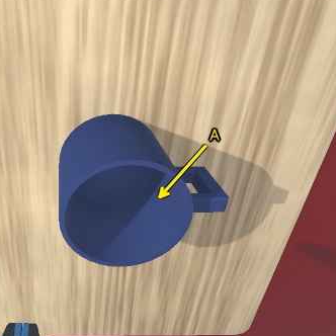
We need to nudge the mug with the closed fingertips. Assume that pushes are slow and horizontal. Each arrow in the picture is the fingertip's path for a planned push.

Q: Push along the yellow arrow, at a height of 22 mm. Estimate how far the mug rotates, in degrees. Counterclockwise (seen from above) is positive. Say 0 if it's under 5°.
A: -33
